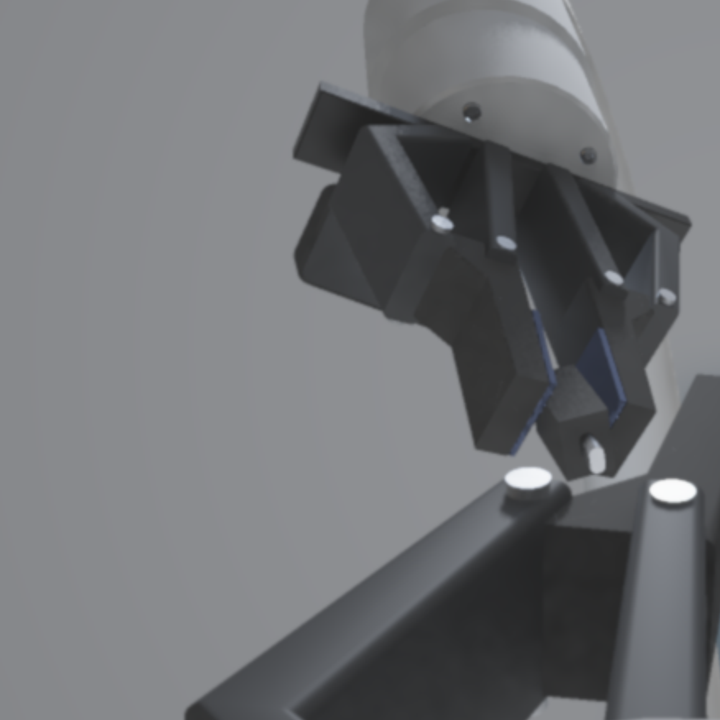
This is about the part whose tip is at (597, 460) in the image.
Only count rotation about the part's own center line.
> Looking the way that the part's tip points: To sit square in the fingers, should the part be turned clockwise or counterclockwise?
counterclockwise
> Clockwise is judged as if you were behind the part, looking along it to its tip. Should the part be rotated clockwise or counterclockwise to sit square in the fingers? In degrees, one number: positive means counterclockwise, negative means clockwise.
30
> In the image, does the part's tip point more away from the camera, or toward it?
toward
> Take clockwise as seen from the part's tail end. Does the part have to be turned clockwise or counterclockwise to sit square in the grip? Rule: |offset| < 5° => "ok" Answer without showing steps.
counterclockwise
